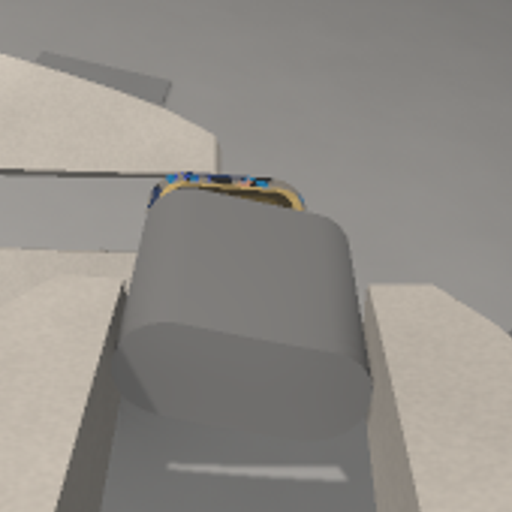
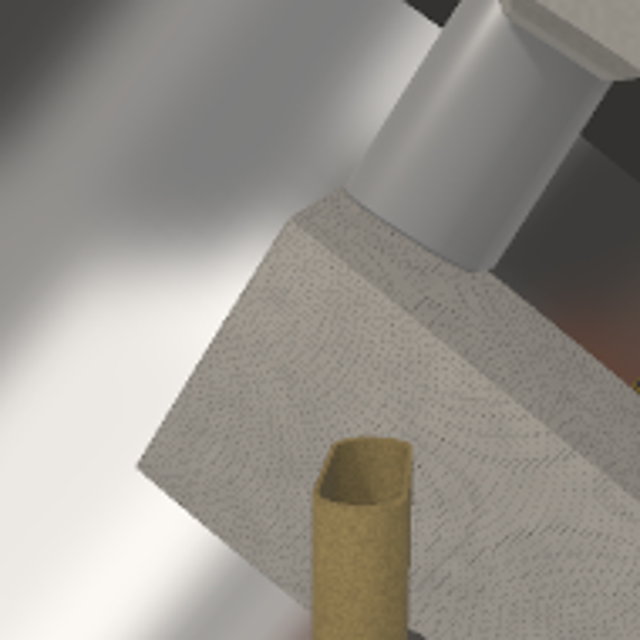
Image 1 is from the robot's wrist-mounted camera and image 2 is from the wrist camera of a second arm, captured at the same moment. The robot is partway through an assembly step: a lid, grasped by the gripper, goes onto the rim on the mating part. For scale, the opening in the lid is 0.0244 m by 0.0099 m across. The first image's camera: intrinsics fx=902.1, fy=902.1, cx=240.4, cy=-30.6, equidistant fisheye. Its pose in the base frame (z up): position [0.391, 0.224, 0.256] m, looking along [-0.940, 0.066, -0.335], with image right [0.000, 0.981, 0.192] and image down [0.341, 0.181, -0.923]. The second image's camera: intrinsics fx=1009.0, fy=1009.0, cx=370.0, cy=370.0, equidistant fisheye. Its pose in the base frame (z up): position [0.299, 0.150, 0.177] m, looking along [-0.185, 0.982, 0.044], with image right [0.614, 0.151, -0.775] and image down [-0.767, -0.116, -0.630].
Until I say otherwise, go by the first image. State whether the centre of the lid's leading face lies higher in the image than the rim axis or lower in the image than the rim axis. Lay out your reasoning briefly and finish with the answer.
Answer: Leading end at [247, 241], rim at [230, 210]
Gap along the axis ≈ 21.3 mm
Pushed straight on, it lands at [240, 241]
Its miss has a component of 30.9 px toward the bottom of the picture
Scale that way ≈ 6.36 px/mm
Offset = 30.9 / 6.36 = 4.9 mm
So: Lower

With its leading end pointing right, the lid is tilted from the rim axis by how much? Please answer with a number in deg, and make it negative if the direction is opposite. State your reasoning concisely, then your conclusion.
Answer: Leading end at [247, 241]
20 mm back along its center line: [244, 331]
If it were straight, that would be at [255, 242]
The difference has a component of 9.6 px left
At about 9.0 px/mm, that's 9.6 / 9.0 = 1.1 mm
Its rear end leans asin(1.1 / 20) = 3° that way, so its leading end points right
So: 3

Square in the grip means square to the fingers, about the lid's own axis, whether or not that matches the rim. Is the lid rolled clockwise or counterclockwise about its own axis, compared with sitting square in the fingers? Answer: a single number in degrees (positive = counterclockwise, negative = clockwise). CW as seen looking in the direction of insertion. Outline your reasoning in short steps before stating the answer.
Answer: Across its leading end, its midline runs from [145, 219] to [346, 261]
Square in the fingers, that would run from [143, 238] to [350, 243]
So it's rolled about 12° clockwise
So: -12

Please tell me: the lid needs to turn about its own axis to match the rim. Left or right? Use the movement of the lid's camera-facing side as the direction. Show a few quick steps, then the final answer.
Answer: Across its leading end, its midline runs from [145, 219] to [346, 261]
Matched to the rim, that would run from [144, 232] to [349, 248]
So it's rolled about 9° right
So: Left

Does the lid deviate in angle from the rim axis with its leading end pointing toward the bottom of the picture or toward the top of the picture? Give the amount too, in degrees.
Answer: Up, 31°

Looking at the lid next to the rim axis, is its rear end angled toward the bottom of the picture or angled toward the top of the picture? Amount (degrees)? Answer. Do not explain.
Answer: Down, 31°
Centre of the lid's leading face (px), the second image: [424, 232]
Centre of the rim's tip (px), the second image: [366, 469]
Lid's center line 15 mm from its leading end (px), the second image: [514, 89]
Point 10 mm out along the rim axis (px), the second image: [367, 360]
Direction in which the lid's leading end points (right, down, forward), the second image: [-0.52, 0.82, 0.22]
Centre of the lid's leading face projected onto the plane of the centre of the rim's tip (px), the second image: [418, 464]
